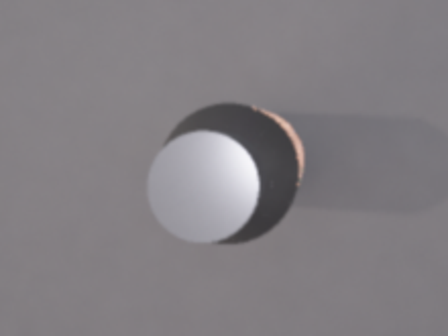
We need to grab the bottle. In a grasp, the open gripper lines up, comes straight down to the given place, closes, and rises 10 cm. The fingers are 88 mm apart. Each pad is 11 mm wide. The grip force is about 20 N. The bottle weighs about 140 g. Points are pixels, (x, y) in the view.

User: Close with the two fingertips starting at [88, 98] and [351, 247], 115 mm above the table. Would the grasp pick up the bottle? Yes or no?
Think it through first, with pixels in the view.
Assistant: Way in: clear.
The fingers overlap it by 21 mm from their tips.
Width at the pads: 27 mm
Once gripped, the pads press on it head-on.
Weight: about 140 g
Center of mass: [242, 165], 2 mm horizontally from the middle of where it's gripped
The pads can hold that.
Answer: Yes
